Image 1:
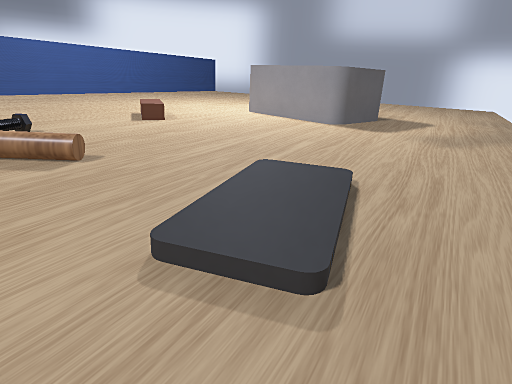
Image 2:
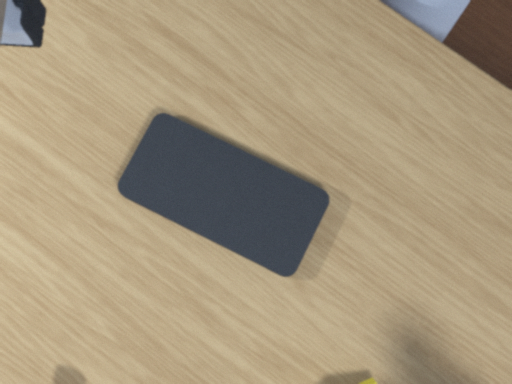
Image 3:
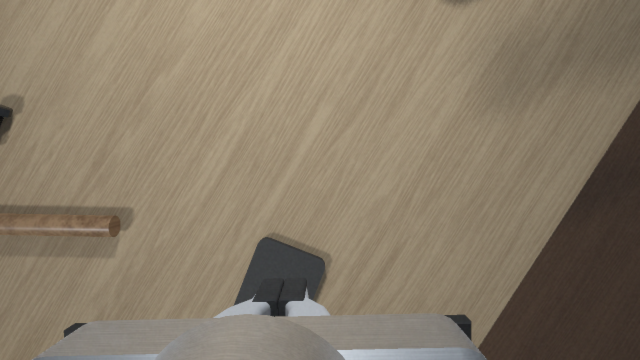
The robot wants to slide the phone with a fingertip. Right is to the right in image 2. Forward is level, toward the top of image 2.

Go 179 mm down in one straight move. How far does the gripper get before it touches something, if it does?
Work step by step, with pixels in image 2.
Path of the gripper's tip: (21, 26) to (109, 133)
Height above the table: 192 mm to 13 mm
Nothing is in the way.
Answer: All the way
